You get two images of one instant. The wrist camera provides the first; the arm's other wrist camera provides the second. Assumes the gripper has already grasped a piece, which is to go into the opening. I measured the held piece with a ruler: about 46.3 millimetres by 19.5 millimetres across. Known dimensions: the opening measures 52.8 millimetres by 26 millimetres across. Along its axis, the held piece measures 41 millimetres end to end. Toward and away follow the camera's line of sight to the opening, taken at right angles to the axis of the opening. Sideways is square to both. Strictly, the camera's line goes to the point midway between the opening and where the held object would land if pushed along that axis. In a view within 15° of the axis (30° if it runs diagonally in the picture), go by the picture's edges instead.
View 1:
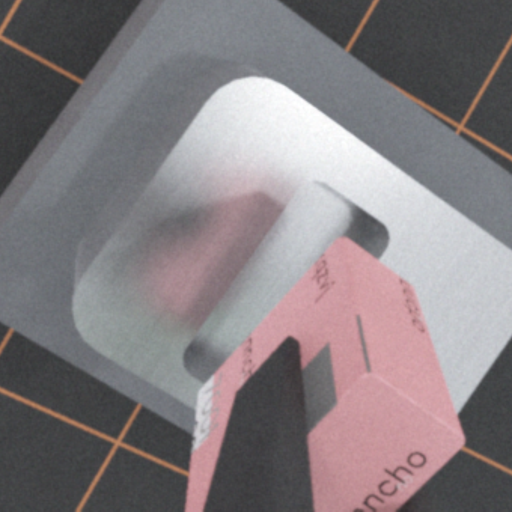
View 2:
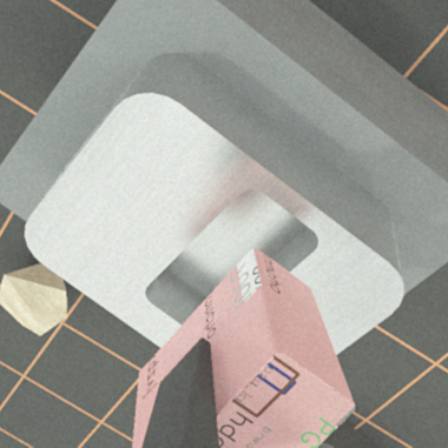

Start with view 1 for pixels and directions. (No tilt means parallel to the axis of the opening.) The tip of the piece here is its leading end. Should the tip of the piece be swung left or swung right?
It should be swung left.
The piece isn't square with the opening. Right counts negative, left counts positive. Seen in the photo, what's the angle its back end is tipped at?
14°
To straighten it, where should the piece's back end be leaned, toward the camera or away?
It should be leaned toward the camera.
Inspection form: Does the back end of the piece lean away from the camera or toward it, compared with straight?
The back end leans 3° away from the camera.
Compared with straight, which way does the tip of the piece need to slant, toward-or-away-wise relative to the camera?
Away from the camera
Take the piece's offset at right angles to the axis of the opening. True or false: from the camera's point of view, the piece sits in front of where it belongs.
True
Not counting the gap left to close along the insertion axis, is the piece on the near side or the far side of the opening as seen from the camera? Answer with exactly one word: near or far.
near
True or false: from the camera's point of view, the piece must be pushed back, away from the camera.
True
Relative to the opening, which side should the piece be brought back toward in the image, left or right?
Right
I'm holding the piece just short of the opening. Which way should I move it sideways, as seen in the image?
Right.
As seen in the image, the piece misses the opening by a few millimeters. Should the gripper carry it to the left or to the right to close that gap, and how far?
To the right, 1.7 mm
